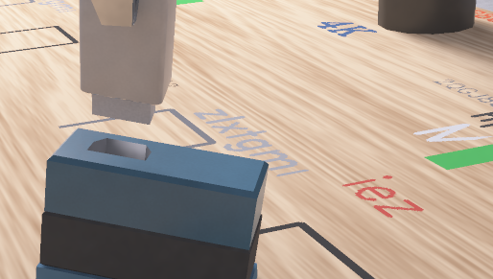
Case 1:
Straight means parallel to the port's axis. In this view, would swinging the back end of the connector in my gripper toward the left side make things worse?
Yes

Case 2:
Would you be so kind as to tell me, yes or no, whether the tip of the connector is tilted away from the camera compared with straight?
Yes
